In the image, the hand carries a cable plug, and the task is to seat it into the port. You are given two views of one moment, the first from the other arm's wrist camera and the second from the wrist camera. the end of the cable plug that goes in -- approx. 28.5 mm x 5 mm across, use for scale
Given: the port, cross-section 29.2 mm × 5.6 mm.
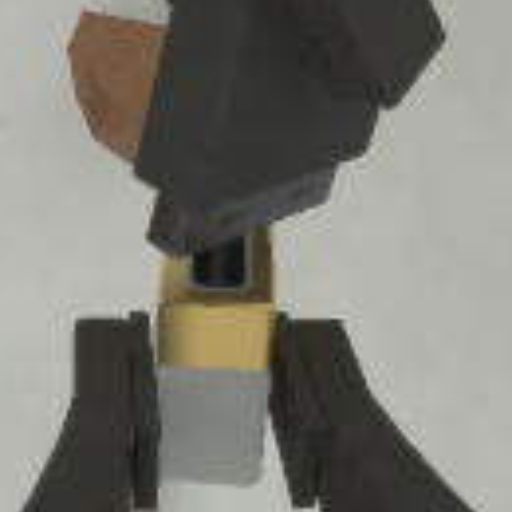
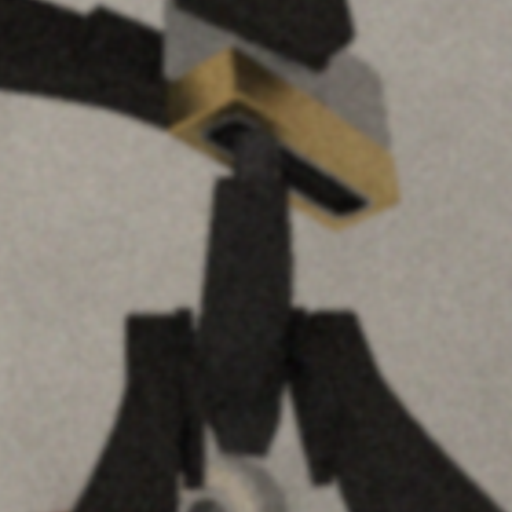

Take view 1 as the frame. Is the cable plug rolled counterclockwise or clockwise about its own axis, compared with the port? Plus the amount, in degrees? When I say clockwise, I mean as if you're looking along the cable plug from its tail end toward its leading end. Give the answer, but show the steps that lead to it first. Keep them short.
Across its leading end, its midline runs from (224, 209) to (260, 230)
Matched to the port, that would run from (220, 214) to (264, 224)
So it's rolled about 37° clockwise
So: clockwise, 37°
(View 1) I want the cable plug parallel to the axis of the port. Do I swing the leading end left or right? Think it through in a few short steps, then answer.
Leading end at (242, 219)
20 mm back along its center line: (291, 48)
If it were straight, that would be at (251, 42)
The difference has a component of 39.5 px right
At about 9.88 px/mm, that's 39.5 / 9.88 = 4.0 mm
Its tail end leans asin(4.0 / 20) = 12° that way, so its leading end points left
So: right
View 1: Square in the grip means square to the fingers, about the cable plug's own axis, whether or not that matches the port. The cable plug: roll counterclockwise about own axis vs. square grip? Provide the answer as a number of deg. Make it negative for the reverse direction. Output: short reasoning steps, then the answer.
Across its leading end, its midline runs from (224, 209) to (260, 230)
Square in the fingers, that would run from (227, 208) to (258, 230)
So it's rolled about 9° counterclockwise
So: 9
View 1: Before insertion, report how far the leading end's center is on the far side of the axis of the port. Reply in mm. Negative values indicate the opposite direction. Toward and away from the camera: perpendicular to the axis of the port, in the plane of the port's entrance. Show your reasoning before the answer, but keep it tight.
View 1: leading end at (242, 219), port at (220, 223)
View 2: leading end at (263, 183), port at (291, 171)
Let g be the gap along the axis, d the offset away from view 1's camera, and s the offset to the right in view 1
s ≈ 2.4 mm
In view 1 it looks 0.6 mm out along the axis: 0.9 g + 0.44 d = 0.6
In view 2 it looks -3.9 mm across the axis (right is positive): 0.57 d - 0.82 s = -3.9
Solving: g = 2.3 mm, d = -3.4 mm
So: -3.4
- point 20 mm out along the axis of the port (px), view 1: (227, 52)
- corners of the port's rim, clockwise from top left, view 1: (199, 169), (245, 171), (245, 289), (189, 286)
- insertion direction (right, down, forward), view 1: [0.01, 0.87, 0.50]
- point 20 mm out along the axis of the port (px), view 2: (305, 308)
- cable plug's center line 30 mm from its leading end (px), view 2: (240, 410)
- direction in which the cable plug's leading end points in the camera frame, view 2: [0.14, -0.93, 0.34]
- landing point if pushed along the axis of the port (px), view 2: (261, 168)
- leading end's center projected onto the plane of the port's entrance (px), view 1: (241, 238)
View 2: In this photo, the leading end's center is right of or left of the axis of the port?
left
